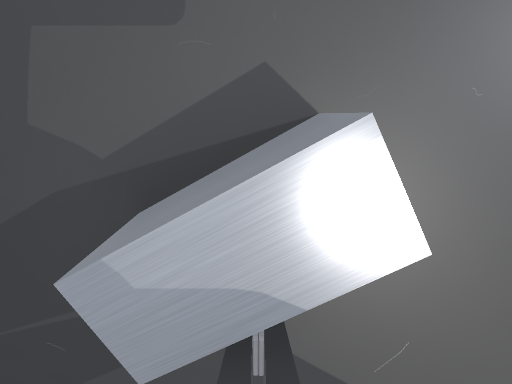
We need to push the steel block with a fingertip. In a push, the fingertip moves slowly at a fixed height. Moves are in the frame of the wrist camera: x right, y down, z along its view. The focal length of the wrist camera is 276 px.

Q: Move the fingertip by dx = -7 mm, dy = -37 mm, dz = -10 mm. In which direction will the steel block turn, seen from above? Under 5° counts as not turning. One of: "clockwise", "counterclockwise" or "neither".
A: clockwise

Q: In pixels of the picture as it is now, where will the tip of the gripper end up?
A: (236, 218)

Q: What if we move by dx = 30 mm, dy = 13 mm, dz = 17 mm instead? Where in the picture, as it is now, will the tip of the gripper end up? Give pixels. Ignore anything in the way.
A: (326, 329)

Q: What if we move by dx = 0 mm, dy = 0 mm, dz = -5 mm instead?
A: (258, 321)

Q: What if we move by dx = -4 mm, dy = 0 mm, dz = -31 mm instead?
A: (243, 368)

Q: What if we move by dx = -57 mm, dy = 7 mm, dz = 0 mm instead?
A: (106, 336)

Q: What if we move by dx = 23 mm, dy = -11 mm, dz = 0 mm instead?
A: (320, 286)

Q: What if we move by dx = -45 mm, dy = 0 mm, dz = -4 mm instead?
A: (134, 321)
